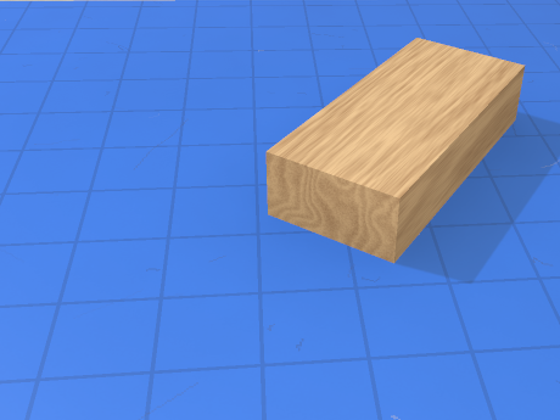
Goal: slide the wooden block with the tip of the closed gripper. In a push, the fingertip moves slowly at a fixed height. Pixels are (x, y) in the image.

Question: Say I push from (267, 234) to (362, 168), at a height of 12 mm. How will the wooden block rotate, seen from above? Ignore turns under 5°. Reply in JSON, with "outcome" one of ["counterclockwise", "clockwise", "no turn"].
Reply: {"outcome": "no turn"}
